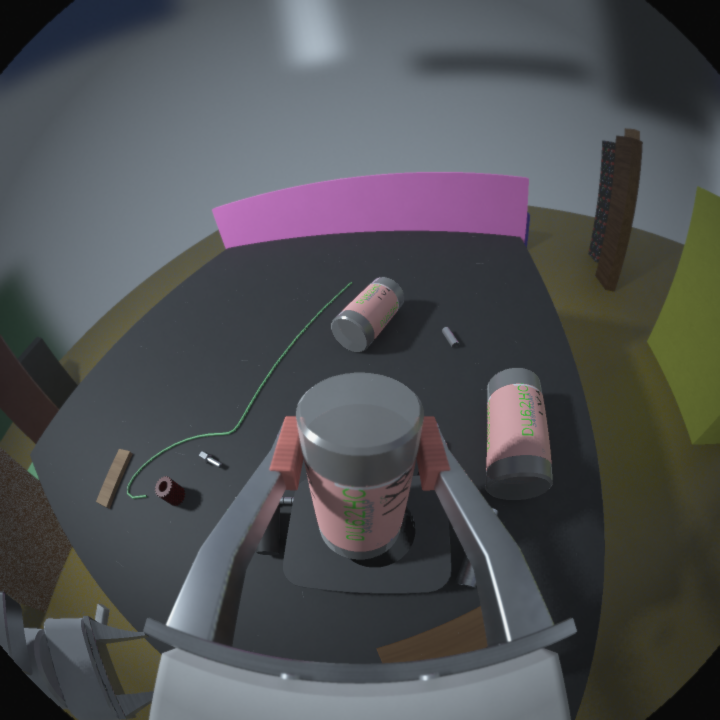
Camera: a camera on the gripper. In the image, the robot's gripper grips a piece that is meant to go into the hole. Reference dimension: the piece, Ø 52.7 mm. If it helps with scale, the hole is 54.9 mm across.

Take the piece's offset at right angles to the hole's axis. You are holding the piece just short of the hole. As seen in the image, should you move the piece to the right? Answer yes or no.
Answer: Yes
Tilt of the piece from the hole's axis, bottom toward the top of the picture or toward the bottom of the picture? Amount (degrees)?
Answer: Down, 14°
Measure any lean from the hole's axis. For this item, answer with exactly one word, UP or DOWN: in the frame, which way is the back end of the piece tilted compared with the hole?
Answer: UP
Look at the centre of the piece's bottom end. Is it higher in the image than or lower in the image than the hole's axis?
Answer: Higher
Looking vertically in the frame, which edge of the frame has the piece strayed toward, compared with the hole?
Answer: The top edge
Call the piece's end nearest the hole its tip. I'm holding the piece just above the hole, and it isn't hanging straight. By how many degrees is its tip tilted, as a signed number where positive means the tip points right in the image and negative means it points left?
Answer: -9°
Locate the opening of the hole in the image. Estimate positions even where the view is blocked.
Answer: (375, 530)
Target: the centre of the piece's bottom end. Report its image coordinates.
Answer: (360, 524)
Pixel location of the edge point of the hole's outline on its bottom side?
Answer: (376, 567)
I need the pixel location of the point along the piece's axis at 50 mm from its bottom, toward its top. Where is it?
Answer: (360, 481)
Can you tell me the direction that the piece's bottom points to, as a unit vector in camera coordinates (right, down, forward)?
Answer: [0.00, 0.87, 0.49]
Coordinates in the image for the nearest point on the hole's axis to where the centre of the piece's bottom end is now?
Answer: (373, 526)
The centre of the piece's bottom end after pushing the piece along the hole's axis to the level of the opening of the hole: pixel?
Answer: (362, 528)
